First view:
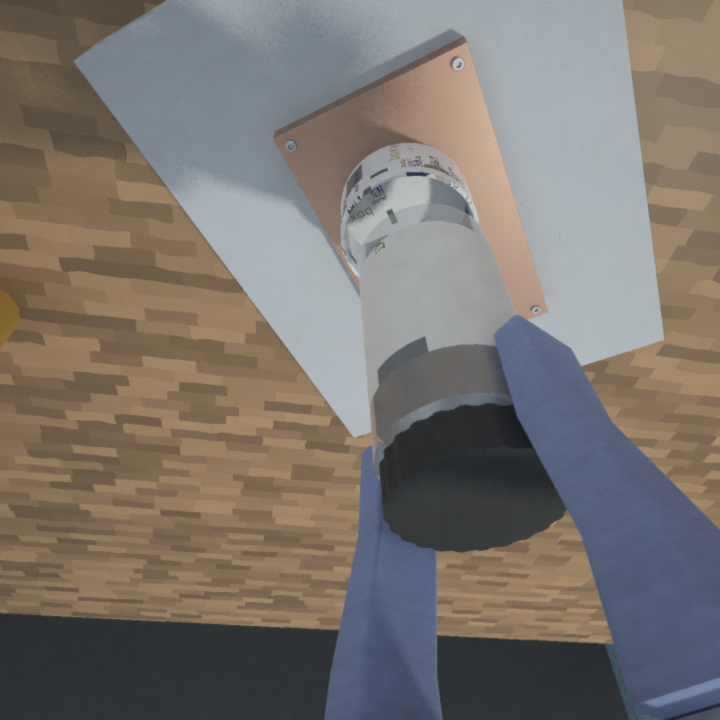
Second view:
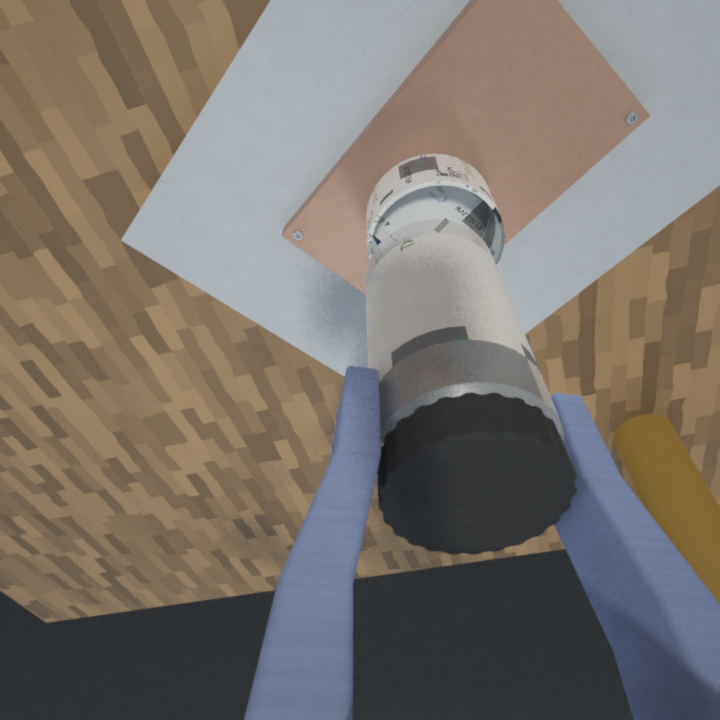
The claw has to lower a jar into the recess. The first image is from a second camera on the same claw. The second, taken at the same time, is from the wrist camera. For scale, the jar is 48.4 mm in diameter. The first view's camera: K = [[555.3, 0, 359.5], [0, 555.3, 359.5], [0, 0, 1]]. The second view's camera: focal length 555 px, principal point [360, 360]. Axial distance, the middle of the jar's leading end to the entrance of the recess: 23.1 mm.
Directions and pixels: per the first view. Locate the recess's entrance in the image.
[409, 239]
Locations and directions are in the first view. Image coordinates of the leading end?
[422, 260]
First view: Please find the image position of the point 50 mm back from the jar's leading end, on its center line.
[444, 352]
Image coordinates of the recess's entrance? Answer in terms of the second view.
[435, 247]
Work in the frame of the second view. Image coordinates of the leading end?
[428, 276]
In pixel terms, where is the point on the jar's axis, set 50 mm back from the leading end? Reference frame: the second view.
[446, 358]
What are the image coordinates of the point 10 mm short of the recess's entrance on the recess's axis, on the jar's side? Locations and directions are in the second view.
[438, 260]
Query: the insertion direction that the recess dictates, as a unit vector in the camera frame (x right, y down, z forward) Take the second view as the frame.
[0.00, -0.65, 0.76]
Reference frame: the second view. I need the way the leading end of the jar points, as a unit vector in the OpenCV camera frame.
[-0.01, -0.62, 0.78]
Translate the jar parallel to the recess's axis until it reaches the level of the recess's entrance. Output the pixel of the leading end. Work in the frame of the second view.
[423, 246]
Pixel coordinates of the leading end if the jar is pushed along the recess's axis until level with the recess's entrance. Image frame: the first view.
[417, 229]
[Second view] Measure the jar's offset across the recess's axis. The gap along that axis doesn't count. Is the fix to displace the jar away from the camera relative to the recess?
Yes
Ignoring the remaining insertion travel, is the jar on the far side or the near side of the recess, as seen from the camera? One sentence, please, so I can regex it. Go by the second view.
It is on the near side.
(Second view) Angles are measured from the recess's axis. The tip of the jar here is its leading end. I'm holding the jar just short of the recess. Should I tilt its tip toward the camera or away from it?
Toward the camera.
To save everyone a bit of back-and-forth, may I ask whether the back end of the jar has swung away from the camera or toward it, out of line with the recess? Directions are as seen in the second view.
Toward
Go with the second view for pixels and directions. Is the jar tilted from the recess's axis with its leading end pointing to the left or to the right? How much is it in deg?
Left, 1°
